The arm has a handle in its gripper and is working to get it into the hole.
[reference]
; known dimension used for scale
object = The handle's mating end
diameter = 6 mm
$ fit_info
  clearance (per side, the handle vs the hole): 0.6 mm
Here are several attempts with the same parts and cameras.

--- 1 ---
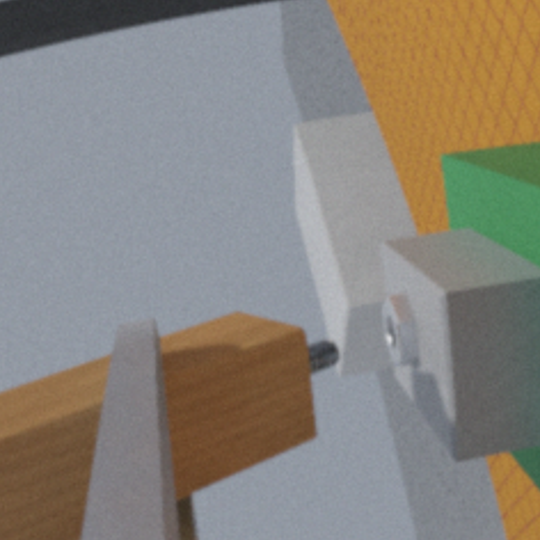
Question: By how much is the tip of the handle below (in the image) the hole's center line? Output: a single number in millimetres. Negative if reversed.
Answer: 2
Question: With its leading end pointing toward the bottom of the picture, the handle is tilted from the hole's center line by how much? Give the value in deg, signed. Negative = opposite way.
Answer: -8.5
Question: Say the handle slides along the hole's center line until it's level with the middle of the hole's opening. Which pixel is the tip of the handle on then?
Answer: (392, 340)
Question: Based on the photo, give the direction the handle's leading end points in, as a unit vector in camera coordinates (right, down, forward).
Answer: [0.86, -0.33, 0.40]

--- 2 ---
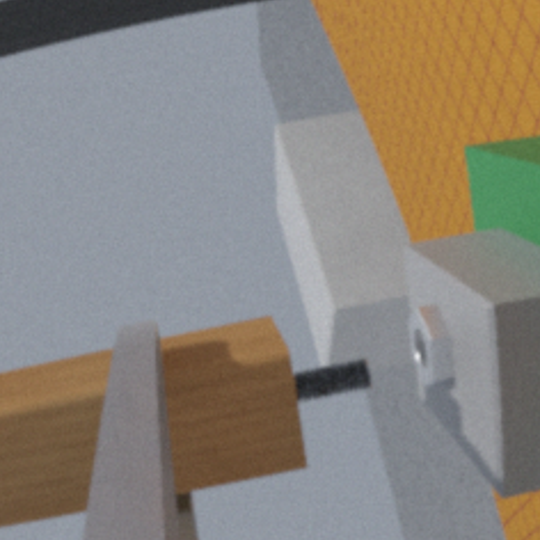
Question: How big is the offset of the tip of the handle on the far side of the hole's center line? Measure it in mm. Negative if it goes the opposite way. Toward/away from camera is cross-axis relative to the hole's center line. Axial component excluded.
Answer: 2
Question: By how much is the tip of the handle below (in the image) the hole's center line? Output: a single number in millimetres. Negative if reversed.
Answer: 2
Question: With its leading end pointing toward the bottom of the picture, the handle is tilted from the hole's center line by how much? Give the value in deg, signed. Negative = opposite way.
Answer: 0.0
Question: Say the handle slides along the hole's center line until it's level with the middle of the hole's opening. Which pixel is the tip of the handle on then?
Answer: (419, 362)
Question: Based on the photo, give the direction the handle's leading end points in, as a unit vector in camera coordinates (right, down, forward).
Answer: [0.98, -0.20, -0.10]

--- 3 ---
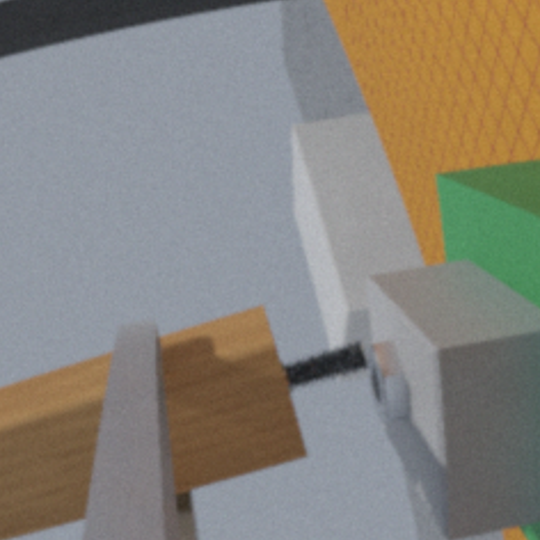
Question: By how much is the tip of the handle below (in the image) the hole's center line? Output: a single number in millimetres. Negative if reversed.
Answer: -6
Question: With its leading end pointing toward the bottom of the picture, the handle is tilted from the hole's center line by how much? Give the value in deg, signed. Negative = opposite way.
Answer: -5.9
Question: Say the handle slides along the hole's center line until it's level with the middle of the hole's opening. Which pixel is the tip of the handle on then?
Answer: (371, 352)
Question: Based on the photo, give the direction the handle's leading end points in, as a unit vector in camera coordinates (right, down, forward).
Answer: [0.94, -0.28, -0.20]

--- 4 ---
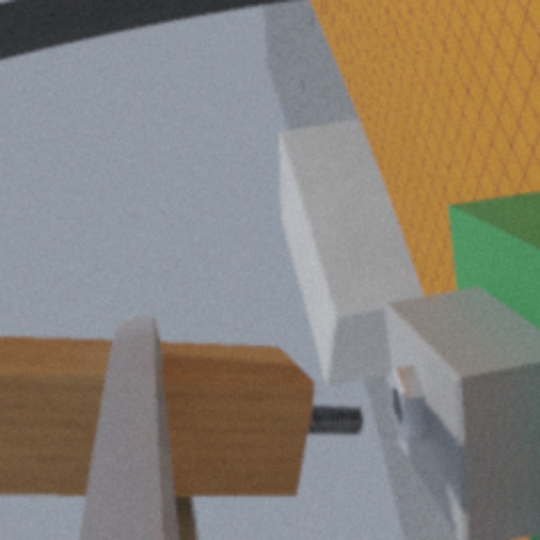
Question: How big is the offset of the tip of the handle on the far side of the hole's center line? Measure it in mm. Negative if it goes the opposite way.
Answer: 1
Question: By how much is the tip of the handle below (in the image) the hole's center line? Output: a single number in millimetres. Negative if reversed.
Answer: 1
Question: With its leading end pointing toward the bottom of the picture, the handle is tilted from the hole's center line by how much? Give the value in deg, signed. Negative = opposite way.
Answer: 11.2
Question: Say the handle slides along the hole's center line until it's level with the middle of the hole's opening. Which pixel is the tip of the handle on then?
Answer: (397, 413)
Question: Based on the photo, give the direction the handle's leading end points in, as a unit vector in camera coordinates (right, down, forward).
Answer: [0.99, 0.02, 0.17]
